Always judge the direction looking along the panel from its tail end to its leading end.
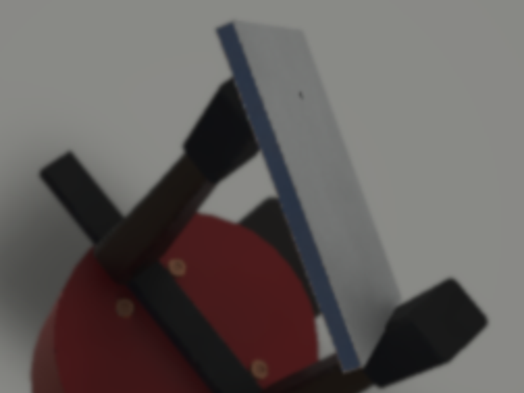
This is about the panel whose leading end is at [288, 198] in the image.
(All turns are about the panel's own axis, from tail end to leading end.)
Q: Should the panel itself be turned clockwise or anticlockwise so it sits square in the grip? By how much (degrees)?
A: Clockwise, 19.5 degrees
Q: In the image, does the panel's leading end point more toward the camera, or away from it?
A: Toward
